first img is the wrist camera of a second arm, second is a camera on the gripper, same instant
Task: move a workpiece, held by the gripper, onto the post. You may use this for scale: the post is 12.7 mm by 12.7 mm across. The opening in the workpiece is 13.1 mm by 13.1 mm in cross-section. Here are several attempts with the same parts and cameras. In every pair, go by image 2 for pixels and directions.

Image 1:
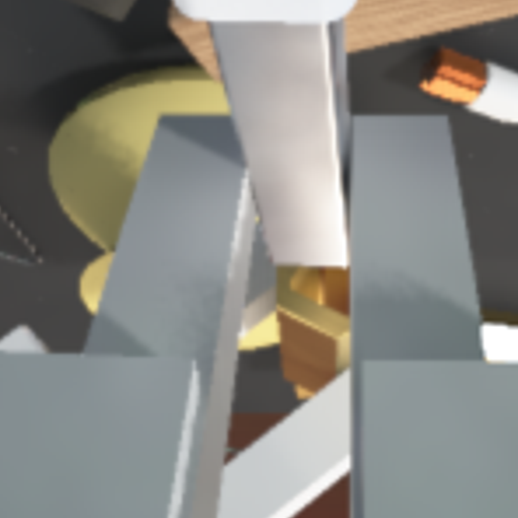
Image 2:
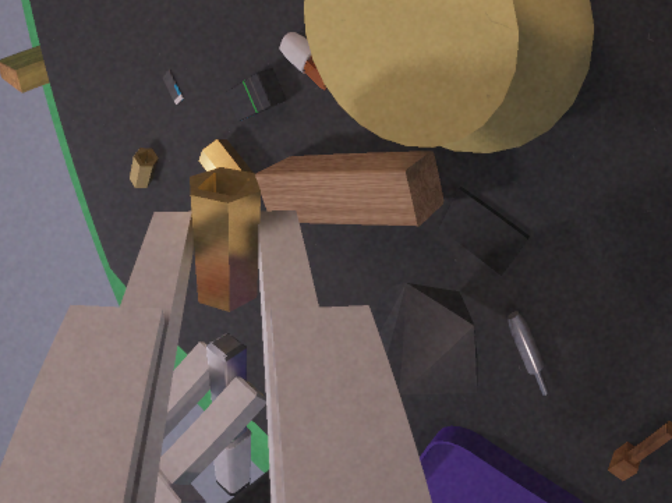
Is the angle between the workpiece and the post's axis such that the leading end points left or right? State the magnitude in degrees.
left, 1°
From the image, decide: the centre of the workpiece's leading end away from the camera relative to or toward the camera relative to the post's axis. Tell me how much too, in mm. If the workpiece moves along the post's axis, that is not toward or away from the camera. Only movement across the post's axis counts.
away, 4 mm
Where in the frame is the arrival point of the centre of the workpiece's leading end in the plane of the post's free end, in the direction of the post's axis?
(227, 337)
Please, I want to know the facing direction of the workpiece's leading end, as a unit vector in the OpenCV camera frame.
[0.00, 0.85, 0.53]

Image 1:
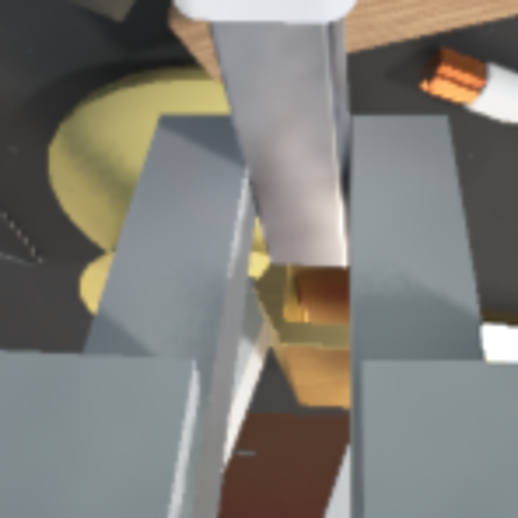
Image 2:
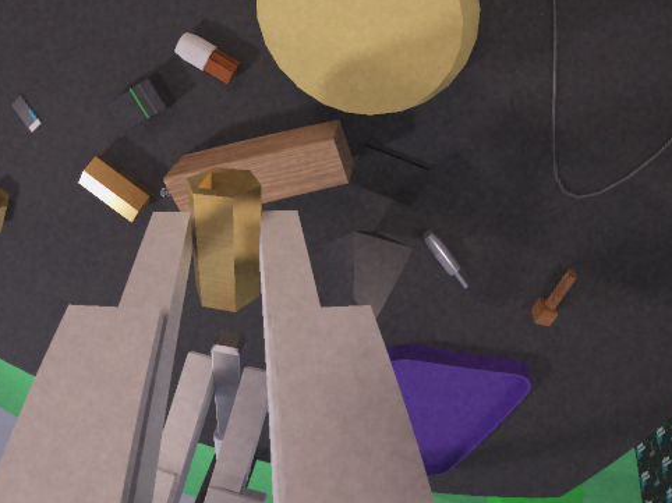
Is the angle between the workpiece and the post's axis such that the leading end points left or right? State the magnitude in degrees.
0°
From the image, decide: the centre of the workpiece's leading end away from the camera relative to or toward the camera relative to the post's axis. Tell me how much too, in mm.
0 mm
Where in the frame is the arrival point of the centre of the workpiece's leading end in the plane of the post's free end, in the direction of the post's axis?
(228, 339)
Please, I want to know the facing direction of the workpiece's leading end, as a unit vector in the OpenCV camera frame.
[0.02, 0.87, 0.48]

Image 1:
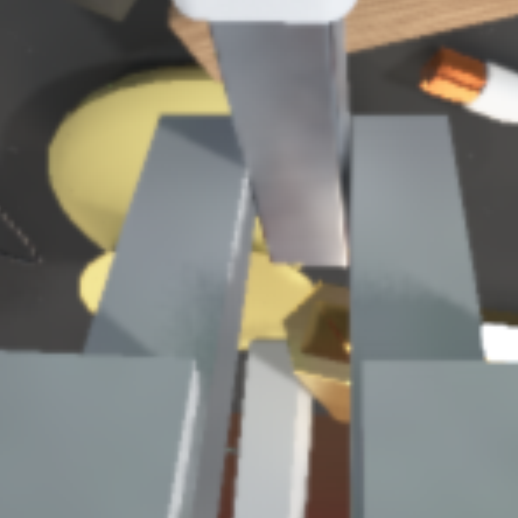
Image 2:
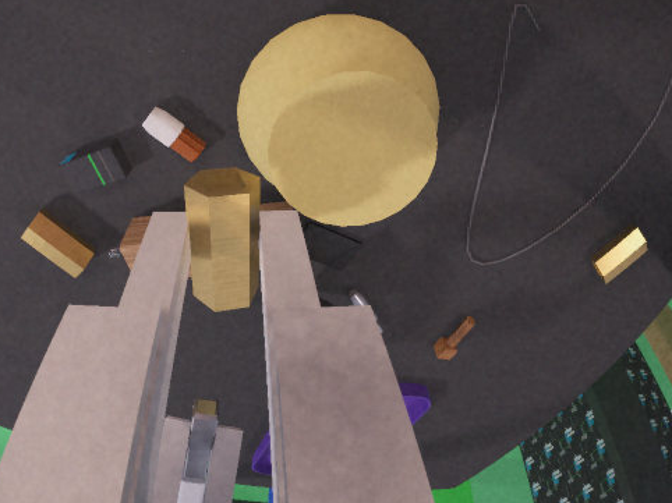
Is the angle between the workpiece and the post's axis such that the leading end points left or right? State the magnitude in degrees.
right, 10°
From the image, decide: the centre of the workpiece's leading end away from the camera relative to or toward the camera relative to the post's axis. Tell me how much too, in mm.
away, 5 mm
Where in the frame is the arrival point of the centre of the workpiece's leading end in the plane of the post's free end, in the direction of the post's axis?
(206, 398)
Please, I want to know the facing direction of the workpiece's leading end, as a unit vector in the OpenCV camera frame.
[0.01, 0.88, 0.48]

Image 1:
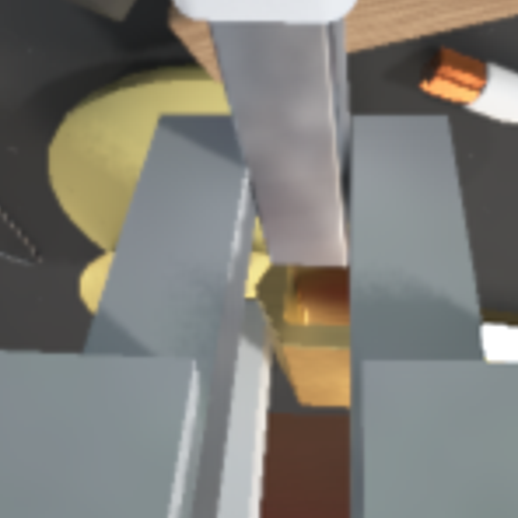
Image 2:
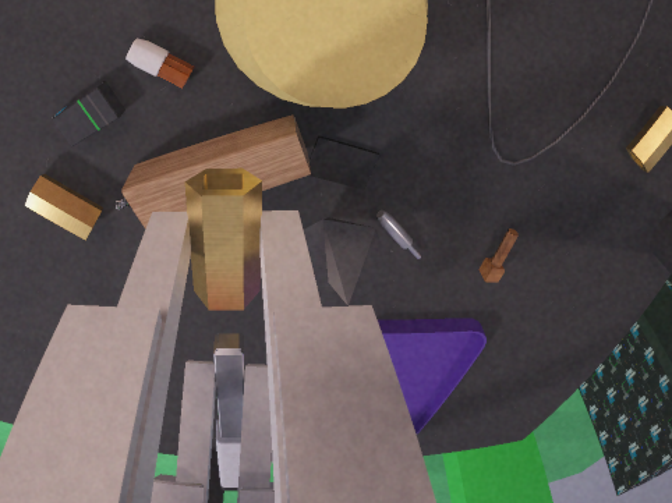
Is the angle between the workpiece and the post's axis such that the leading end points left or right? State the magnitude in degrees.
0°
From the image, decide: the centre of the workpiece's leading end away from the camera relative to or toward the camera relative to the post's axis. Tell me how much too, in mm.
0 mm
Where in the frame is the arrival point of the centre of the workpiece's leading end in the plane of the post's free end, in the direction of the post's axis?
(228, 341)
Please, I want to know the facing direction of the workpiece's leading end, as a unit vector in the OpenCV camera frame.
[0.01, 0.88, 0.48]

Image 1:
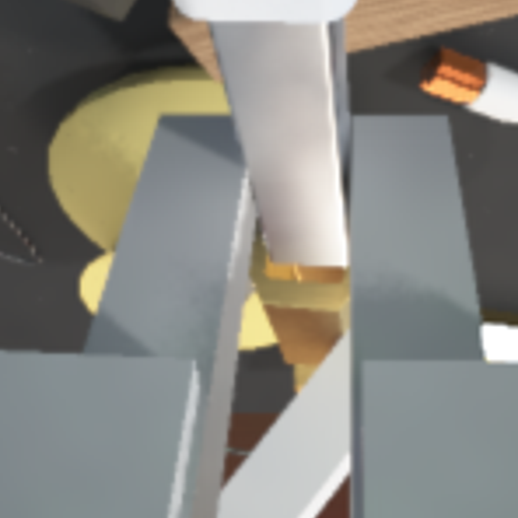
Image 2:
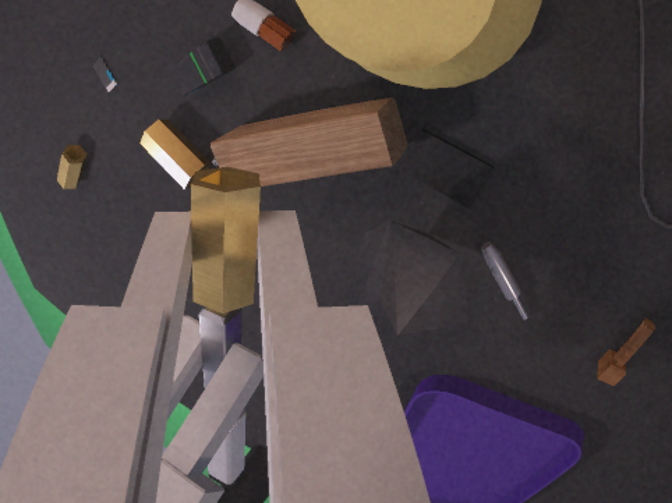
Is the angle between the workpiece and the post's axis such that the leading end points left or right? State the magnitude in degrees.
left, 2°
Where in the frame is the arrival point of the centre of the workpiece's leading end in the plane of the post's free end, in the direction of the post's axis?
(224, 307)
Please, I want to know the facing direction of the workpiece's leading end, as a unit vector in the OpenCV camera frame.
[-0.03, 0.91, 0.42]
